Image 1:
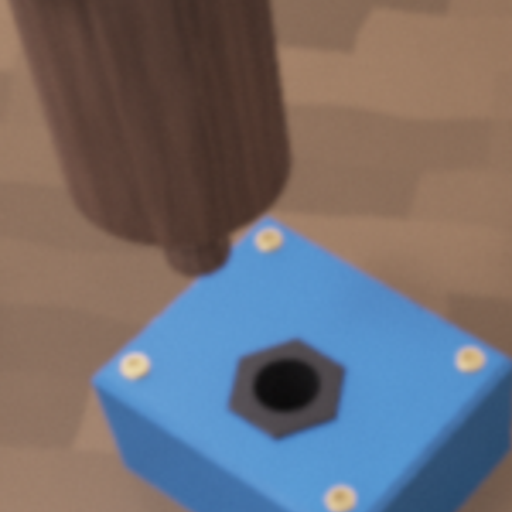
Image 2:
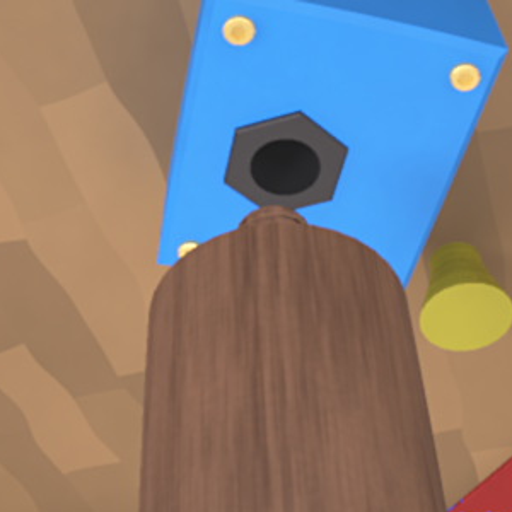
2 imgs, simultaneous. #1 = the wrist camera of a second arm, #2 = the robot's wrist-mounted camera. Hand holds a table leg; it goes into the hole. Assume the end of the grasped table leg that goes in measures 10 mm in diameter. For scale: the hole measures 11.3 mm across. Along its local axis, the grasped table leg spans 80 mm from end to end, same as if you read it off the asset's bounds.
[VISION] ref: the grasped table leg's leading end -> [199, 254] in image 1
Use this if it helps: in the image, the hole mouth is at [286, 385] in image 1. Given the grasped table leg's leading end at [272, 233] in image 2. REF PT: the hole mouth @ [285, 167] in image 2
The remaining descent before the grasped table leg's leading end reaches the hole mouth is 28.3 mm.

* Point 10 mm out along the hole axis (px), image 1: [279, 346]
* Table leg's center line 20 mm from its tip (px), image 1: [175, 145]
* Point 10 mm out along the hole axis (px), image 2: [286, 205]
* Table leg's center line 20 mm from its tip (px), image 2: [279, 343]
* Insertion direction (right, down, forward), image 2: [-0.03, -0.80, 0.59]
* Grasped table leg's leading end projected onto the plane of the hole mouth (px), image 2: [271, 117]
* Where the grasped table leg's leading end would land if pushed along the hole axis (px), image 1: [228, 375]
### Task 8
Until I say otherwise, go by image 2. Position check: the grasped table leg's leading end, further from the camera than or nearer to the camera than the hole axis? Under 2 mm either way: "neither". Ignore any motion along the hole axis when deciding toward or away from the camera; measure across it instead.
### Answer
Nearer
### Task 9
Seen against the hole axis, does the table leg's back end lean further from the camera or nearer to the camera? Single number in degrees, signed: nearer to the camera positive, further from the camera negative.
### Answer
0
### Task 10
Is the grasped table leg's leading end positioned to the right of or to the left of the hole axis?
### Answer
Left
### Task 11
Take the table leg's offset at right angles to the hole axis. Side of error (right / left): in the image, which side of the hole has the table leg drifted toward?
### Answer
Left
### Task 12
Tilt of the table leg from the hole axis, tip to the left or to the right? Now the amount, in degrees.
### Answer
2 deg left
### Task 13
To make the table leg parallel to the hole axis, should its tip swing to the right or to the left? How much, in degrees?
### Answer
2 deg right
